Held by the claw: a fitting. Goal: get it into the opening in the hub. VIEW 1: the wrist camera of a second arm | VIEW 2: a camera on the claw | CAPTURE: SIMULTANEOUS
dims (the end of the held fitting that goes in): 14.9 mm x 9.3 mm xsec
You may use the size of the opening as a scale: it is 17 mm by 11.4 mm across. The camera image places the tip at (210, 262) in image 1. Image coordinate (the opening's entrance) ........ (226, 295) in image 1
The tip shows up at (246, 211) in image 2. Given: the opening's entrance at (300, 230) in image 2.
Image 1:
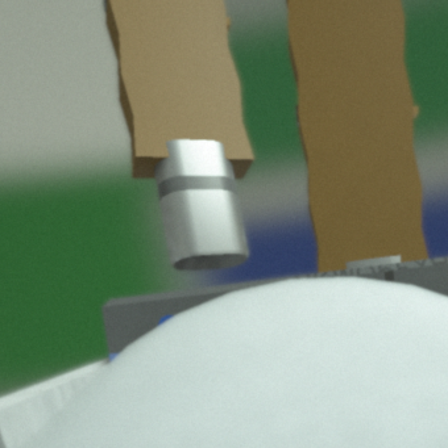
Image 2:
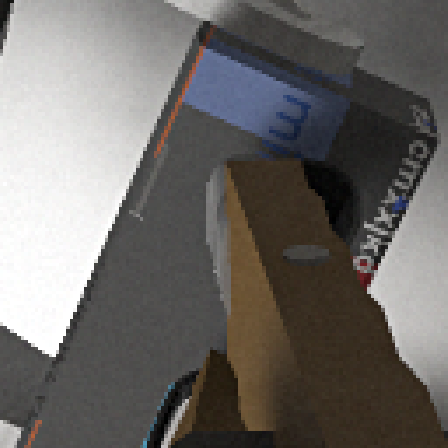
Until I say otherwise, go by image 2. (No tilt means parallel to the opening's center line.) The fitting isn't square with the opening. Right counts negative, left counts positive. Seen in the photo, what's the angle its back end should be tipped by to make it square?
9°
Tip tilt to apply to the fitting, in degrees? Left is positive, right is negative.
-9°
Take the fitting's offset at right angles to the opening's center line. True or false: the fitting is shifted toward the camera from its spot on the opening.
True
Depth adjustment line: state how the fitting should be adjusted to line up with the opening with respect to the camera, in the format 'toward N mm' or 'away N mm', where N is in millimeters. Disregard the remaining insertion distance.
away 2.9 mm
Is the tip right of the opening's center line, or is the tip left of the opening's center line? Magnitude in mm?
Left, 6.9 mm
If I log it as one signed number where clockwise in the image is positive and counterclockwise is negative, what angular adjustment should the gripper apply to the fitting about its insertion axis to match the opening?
24°
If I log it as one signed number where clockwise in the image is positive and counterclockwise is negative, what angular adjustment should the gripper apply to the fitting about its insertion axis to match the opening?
24°
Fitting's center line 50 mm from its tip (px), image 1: (166, 16)
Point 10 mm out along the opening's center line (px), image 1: (219, 245)
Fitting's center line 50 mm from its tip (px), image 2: (302, 367)
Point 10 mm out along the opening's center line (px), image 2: (298, 254)
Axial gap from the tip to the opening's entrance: 5.8 mm
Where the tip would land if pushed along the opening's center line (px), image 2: (249, 199)
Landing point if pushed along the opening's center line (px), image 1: (215, 293)
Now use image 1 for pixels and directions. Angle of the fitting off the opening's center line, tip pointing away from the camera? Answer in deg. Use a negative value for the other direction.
-9
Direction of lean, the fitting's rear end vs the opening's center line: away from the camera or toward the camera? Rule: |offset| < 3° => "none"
Away
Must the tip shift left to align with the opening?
No
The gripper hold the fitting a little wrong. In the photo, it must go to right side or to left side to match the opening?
Right side
